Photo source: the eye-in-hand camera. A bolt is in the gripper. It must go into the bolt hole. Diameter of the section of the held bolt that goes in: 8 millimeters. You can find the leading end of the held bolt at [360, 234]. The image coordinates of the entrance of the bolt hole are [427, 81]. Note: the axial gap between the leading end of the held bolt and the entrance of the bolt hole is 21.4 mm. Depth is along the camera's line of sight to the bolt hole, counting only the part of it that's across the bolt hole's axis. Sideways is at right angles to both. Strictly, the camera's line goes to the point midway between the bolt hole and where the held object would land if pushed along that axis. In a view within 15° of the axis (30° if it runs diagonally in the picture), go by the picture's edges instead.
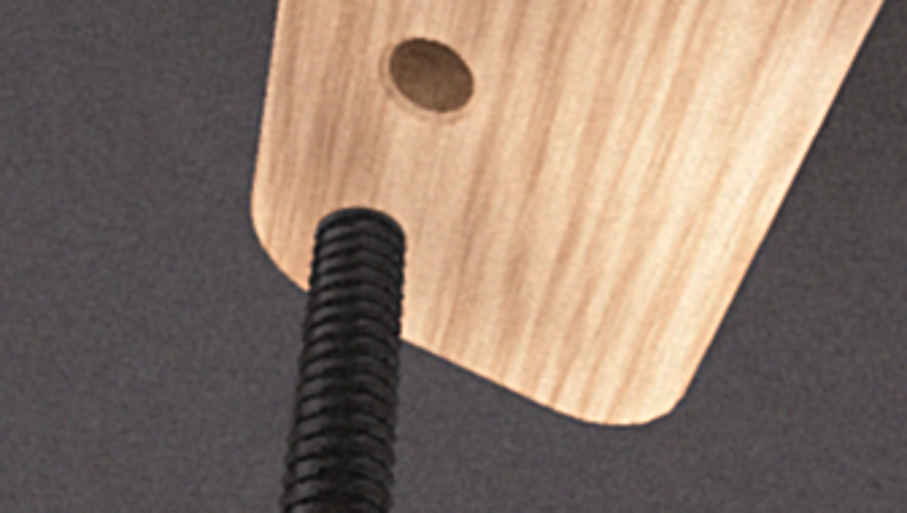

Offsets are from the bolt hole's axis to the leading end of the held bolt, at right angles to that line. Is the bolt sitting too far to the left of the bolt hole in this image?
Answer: No

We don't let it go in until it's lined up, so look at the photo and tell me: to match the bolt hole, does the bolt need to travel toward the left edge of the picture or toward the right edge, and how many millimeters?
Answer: Toward the left edge, 1.6 mm

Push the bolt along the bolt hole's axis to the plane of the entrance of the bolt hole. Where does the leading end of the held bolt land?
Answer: [446, 81]

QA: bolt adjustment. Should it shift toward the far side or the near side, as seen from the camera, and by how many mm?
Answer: Far side, 1.3 mm

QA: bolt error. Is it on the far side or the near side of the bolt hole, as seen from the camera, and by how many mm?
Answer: Near side, 1.3 mm

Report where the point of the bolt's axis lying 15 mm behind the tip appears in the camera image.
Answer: [345, 404]

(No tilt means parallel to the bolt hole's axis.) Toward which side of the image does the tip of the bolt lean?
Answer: Left

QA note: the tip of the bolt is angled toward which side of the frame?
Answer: Left

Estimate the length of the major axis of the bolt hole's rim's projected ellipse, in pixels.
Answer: 92

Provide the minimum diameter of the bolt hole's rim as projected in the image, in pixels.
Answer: 67
